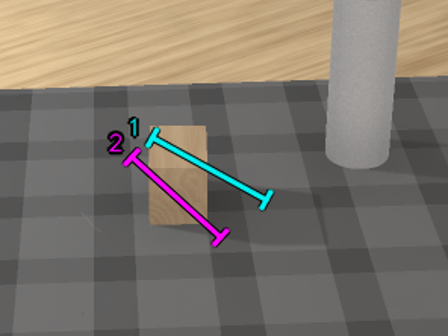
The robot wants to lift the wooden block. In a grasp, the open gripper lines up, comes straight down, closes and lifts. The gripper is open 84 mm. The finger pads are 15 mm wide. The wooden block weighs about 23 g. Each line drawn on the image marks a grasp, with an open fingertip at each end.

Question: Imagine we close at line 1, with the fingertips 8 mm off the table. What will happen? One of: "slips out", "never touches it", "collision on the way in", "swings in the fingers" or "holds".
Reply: slips out
